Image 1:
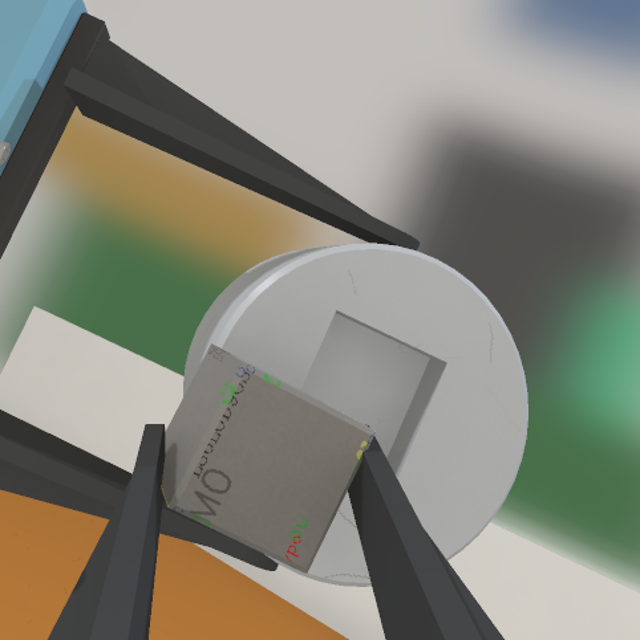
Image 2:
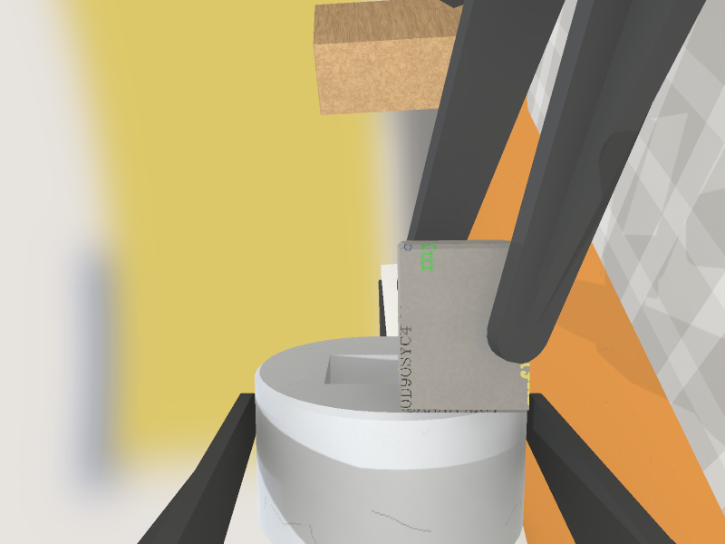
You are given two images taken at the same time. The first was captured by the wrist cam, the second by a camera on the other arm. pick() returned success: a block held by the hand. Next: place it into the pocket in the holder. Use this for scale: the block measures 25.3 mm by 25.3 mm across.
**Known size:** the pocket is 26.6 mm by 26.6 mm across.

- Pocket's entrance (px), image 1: [366, 395]

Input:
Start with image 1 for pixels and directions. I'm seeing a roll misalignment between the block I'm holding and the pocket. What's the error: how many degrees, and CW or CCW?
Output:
3° CW

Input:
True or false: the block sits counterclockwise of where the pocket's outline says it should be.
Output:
False.
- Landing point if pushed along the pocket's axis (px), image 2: [456, 397]
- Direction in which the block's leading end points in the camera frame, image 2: [0.02, 1.00, 0.09]

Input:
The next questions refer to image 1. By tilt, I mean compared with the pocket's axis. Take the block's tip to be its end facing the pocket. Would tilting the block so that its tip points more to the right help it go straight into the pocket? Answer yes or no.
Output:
yes

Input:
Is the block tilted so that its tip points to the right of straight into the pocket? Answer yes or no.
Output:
no
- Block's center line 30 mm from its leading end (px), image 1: [270, 463]

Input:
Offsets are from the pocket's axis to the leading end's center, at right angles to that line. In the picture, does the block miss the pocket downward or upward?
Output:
It misses downward in the picture.
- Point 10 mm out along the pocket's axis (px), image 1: [383, 403]
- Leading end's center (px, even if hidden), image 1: [236, 427]

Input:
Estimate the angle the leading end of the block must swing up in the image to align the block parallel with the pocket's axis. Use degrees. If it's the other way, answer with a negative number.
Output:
0
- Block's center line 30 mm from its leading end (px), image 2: [456, 259]
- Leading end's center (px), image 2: [456, 394]

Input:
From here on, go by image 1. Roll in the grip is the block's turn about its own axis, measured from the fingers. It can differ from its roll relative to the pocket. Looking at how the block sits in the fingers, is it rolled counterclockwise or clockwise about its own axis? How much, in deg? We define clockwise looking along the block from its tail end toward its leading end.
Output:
Clockwise, 27 degrees
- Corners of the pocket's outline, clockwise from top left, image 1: [336, 310], [447, 362], [396, 480], [283, 429]
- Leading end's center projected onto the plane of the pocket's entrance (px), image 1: [236, 427]
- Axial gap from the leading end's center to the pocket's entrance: 0.6 mm
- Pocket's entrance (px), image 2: [377, 368]
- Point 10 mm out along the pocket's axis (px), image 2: [378, 331]
